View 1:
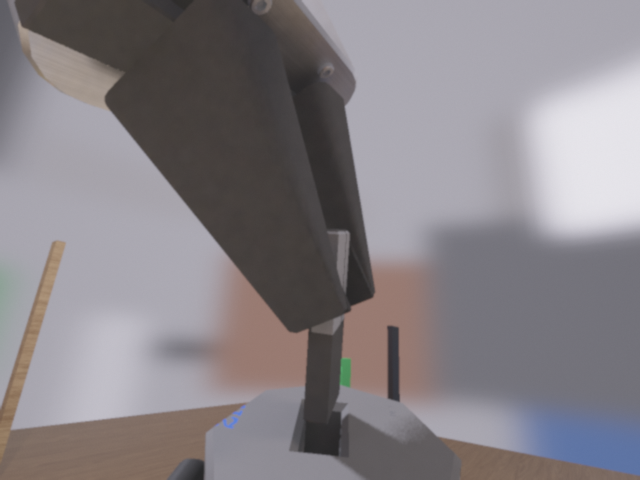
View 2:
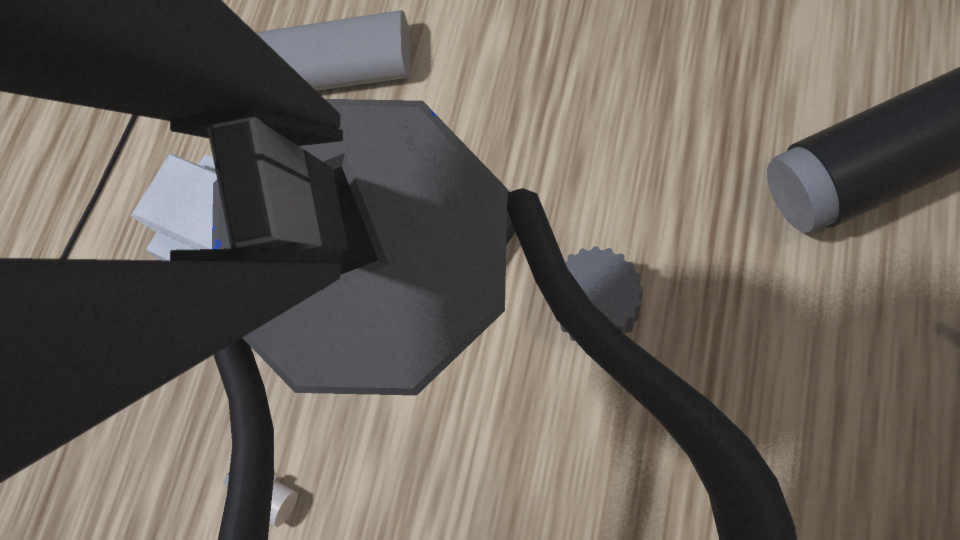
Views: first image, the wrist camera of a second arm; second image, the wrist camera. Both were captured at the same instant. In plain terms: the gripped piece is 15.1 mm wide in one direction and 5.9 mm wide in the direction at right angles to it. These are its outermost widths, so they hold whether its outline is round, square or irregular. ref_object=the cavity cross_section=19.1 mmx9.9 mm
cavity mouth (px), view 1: (322, 424)
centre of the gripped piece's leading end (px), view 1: (322, 408)
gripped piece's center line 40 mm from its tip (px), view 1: (331, 254)
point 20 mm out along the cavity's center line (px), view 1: (327, 346)
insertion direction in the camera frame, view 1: [-0.06, 1.00, 0.05]
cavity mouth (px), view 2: (333, 222)
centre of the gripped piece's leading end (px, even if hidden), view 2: (325, 212)
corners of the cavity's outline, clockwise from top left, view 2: (290, 184), (339, 164), (377, 260), (327, 279)
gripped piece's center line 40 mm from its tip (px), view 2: (256, 187)
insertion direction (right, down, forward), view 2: [0.01, 0.00, 1.00]
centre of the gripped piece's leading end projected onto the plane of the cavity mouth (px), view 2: (329, 213)
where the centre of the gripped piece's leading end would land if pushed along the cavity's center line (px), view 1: (321, 420)
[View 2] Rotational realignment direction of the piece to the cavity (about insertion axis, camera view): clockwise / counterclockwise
counterclockwise
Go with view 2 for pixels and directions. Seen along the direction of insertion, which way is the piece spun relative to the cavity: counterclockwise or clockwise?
It's spun clockwise.
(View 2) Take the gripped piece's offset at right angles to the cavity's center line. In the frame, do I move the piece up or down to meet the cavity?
down
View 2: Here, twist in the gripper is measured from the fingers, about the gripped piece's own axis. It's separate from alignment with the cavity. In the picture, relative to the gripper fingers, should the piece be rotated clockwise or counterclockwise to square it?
It should be rotated clockwise.
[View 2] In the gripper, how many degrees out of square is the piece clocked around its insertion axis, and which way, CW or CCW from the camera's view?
11° CCW
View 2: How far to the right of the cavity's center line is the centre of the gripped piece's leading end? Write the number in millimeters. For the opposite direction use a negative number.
-0.8
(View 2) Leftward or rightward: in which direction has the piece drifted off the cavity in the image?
Leftward
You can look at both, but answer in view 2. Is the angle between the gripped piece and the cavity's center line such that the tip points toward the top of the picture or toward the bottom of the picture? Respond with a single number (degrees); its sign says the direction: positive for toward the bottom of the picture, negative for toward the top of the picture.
0
